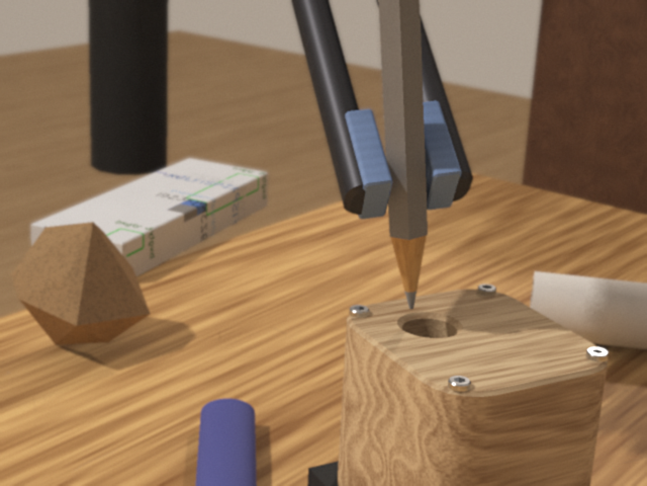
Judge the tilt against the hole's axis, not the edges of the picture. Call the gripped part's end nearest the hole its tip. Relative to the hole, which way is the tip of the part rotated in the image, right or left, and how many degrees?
Right, 6 degrees
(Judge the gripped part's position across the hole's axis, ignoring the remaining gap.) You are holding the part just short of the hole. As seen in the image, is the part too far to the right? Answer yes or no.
No
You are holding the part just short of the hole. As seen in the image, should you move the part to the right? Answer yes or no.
Yes
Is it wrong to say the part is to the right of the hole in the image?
Yes
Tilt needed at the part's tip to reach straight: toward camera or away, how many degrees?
Toward, 3°
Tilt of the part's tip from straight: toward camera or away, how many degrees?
Away, 3°
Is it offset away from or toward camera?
Away
